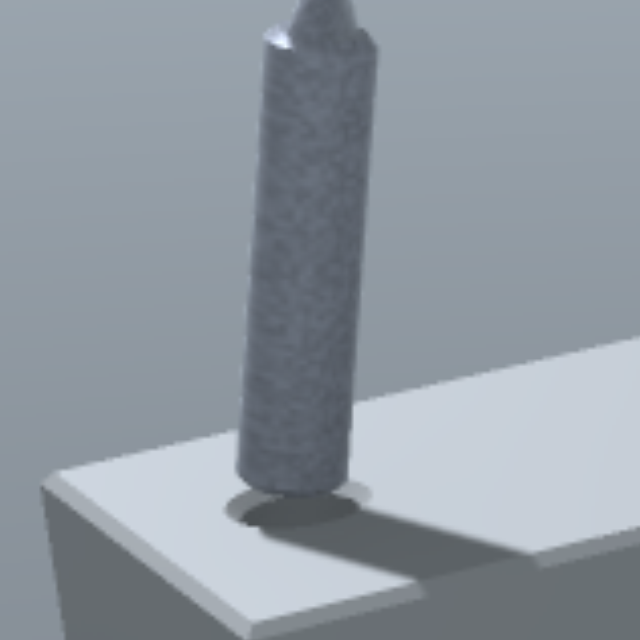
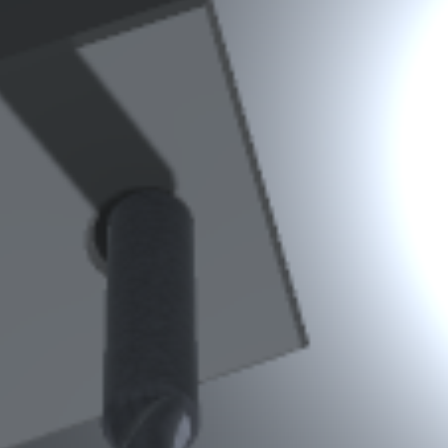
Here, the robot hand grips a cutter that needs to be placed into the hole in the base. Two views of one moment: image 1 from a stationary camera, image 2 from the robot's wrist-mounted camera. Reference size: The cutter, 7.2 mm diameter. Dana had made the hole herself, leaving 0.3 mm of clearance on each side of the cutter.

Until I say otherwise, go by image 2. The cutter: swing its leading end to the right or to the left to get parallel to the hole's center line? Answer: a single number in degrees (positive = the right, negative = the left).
-11

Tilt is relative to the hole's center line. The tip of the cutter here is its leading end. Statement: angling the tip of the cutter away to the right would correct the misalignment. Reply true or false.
false

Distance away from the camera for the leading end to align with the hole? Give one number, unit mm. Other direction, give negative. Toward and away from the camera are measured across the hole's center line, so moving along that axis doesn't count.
2

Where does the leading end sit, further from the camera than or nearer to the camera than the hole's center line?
Nearer

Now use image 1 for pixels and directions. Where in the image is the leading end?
[291, 484]

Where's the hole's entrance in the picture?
[298, 502]

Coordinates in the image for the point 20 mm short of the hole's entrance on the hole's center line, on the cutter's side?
[258, 213]

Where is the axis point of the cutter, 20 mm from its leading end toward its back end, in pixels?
[311, 189]

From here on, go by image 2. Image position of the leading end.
[150, 223]

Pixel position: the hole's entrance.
[140, 235]

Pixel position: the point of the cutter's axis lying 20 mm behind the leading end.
[150, 351]

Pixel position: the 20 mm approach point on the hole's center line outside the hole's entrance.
[188, 357]

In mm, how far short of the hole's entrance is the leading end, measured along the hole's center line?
2 mm

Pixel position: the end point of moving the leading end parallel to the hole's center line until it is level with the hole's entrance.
[145, 212]

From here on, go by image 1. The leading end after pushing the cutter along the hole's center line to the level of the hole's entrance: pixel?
[295, 514]
